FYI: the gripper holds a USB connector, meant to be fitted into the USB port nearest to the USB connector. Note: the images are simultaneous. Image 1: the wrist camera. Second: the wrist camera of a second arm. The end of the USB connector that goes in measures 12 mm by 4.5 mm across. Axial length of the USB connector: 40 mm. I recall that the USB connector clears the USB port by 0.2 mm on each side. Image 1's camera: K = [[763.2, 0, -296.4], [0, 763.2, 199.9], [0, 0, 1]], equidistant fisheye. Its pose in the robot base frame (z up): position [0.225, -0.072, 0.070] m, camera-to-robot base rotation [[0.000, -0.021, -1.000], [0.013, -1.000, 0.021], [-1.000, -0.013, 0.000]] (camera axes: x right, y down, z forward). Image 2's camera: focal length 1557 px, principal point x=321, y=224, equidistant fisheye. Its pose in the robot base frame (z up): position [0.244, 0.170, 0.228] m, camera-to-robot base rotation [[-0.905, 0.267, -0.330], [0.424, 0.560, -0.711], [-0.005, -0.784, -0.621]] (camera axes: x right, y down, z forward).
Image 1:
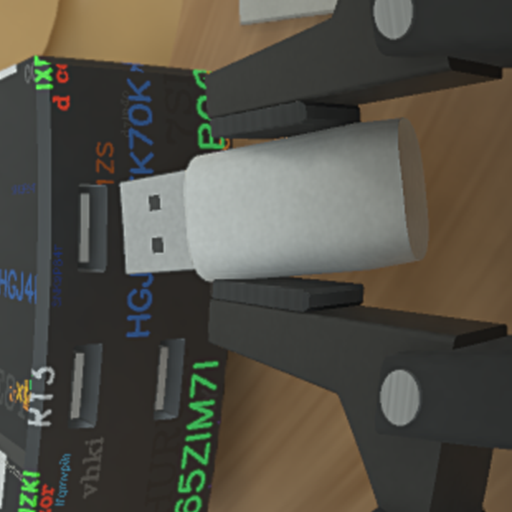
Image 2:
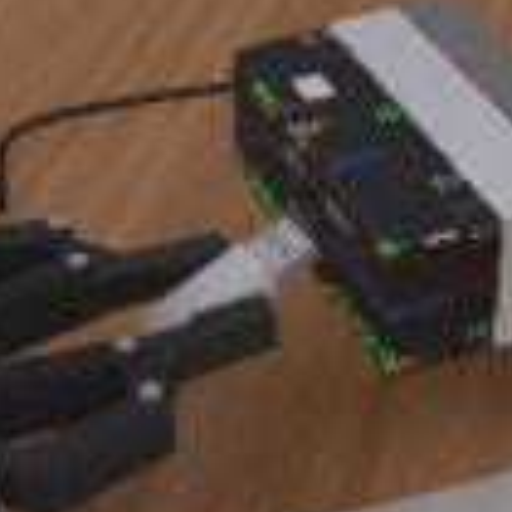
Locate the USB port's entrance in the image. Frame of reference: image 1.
x=92, y=228
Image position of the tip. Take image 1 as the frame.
x=132, y=228
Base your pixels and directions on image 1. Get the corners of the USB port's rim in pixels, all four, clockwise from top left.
x=78, y=184, x=107, y=184, x=105, y=271, x=77, y=272
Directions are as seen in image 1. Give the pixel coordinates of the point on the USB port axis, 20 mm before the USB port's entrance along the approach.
x=170, y=230
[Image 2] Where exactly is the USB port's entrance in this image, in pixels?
x=339, y=220
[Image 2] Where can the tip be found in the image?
x=303, y=236
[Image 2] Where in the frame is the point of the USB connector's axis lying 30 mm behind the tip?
x=193, y=316
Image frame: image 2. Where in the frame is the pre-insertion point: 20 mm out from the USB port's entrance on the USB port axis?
x=256, y=244
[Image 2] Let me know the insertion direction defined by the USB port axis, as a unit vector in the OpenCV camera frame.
[0.91, -0.27, 0.33]
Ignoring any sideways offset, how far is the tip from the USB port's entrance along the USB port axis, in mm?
9 mm
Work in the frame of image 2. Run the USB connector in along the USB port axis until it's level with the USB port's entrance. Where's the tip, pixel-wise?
x=339, y=225
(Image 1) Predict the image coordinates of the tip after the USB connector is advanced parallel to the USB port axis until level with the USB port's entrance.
x=101, y=227
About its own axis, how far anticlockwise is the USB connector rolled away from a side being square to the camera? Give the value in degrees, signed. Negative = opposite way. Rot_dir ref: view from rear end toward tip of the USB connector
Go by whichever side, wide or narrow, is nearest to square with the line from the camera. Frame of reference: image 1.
-4
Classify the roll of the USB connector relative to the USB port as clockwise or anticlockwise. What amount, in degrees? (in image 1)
anticlockwise, 1°
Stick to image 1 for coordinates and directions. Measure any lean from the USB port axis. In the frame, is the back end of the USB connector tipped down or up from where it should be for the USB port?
up
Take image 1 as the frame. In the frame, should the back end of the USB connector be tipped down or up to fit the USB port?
down
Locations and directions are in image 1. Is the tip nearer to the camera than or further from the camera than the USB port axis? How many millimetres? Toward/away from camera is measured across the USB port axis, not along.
further, 1 mm
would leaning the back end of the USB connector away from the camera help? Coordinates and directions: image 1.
no
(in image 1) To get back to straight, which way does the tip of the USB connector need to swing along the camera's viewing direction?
Away from the camera
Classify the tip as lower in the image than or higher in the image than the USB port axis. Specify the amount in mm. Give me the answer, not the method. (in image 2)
lower, 1 mm
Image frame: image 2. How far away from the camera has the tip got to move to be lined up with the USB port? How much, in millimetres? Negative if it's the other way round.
-1
